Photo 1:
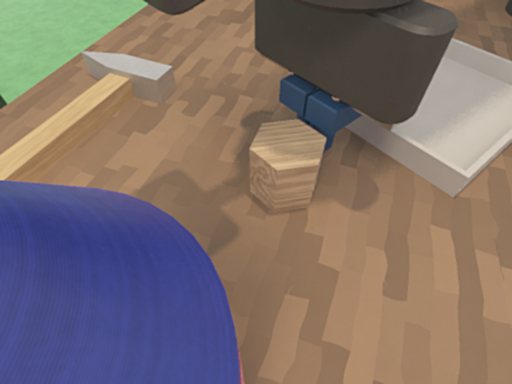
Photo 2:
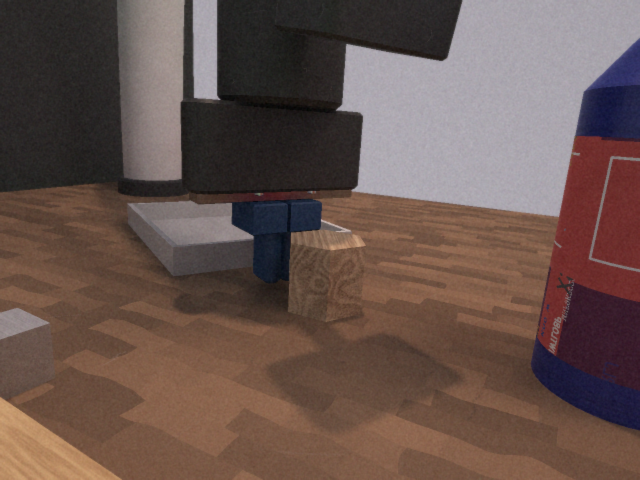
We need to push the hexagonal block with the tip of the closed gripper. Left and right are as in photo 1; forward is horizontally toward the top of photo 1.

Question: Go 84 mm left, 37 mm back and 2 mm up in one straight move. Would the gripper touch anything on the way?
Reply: Yes.
